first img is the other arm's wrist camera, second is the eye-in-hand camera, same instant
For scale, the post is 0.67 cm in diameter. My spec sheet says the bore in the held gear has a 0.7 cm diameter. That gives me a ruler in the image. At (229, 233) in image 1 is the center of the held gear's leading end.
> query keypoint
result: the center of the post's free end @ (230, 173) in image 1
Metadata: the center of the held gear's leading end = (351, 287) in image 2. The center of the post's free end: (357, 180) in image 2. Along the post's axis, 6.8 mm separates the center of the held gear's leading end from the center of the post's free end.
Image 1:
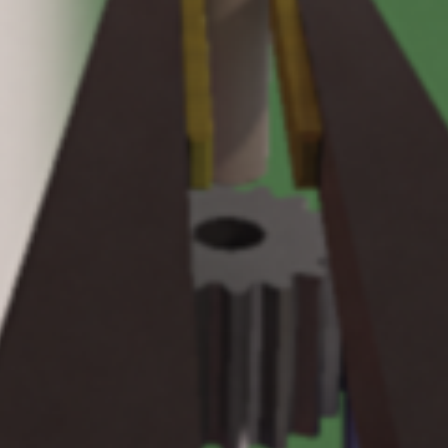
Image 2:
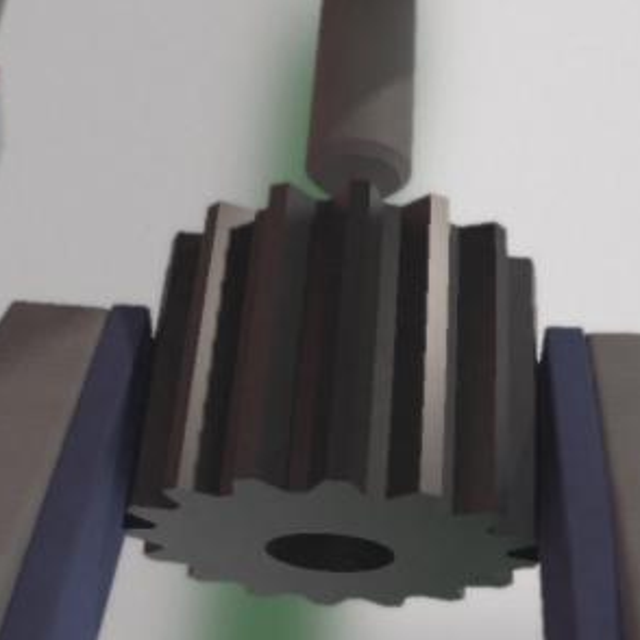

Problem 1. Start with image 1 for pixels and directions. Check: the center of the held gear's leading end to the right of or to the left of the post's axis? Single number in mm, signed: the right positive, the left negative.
0.0

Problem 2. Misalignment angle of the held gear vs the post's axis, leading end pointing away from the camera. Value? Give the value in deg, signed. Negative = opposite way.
+0.6

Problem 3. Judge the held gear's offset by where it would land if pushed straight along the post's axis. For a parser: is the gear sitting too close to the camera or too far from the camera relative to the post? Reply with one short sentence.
It is too far from the camera.

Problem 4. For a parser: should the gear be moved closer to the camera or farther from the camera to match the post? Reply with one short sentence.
It should be moved closer to the camera.
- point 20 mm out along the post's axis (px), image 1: (227, 366)
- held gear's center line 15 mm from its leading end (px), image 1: (226, 375)
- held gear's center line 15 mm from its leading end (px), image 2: (332, 526)
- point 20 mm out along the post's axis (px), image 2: (334, 487)
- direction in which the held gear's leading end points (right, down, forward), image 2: [0.09, -0.78, 0.62]
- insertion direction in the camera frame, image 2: [0.09, -0.78, 0.61]
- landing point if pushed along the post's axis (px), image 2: (357, 193)
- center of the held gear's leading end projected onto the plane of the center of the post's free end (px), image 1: (230, 167)

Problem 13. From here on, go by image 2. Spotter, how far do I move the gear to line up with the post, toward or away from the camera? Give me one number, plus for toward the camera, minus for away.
+1.5 mm
